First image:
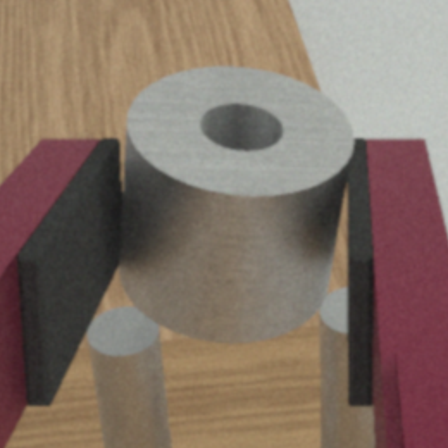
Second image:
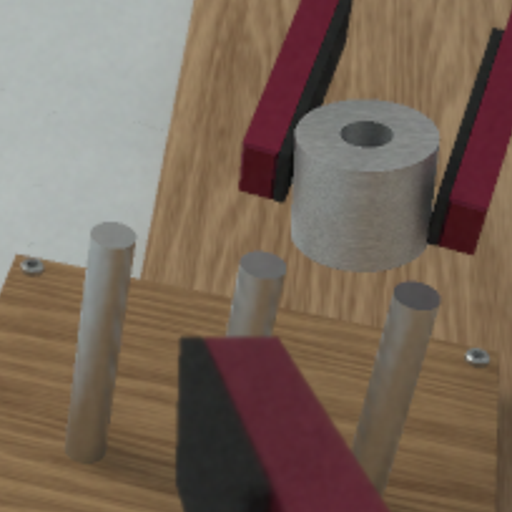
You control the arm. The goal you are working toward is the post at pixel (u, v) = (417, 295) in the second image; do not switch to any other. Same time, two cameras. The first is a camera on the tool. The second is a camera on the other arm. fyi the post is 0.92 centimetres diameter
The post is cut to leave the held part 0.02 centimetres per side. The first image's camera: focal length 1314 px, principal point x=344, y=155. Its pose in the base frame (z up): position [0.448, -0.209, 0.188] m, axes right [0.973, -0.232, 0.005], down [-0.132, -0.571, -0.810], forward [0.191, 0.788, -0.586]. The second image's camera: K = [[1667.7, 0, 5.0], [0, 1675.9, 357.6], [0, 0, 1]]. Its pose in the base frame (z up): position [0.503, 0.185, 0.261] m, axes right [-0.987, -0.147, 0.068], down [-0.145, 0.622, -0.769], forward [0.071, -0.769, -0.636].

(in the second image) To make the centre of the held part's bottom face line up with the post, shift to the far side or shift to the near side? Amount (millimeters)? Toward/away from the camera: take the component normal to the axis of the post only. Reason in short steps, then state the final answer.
The second image: bottom at x=359, y=234, post at x=417, y=295
The first image: bottom at x=224, y=271, post at x=123, y=330
Let g be the gap along the axis, d the offset away from the second image's camera, and s the offset to the right in the second image
s ≈ -13.5 mm
In the second image it looks 8.5 mm out along the axis: 0.82 g + 0.57 d + 0.01 s = 8.5
In the first image it looks 5.4 mm out along the axis: 0.73 g - 0.67 d + 0.11 s = 5.4
Solving: g = 10.1 mm, d = 0.7 mm
Answer: Near side, 0.7 mm
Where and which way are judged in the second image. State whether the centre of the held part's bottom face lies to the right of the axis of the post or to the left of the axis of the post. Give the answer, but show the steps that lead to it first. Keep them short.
Bottom at x=359, y=234, post at x=417, y=295
Gap along the axis ≈ 10.1 mm
Pushed straight on, it lands at x=348, y=276
Its miss has a component of 71.0 px left
Scale that way ≈ 5.25 px/mm
Offset = 71.0 / 5.25 = 13.5 mm
Answer: Left
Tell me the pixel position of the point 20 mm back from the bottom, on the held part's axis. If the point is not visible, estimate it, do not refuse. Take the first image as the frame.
x=240, y=140
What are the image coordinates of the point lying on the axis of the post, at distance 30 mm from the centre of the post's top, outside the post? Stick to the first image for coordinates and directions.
x=99, y=140
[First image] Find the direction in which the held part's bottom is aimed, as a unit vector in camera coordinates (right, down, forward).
[-0.14, 0.81, 0.57]
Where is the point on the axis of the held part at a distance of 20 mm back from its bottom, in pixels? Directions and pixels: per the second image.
x=366, y=143
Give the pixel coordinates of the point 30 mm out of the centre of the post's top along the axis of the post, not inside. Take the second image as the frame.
x=454, y=164
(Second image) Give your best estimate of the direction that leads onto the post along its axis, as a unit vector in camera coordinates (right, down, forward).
[-0.07, 0.77, 0.64]
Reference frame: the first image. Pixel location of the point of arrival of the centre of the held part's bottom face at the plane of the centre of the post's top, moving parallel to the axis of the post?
x=228, y=331
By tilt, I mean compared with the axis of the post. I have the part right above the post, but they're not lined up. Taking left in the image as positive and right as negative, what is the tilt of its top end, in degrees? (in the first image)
-8°
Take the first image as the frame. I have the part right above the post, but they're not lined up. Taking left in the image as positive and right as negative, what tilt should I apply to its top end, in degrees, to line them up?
8°
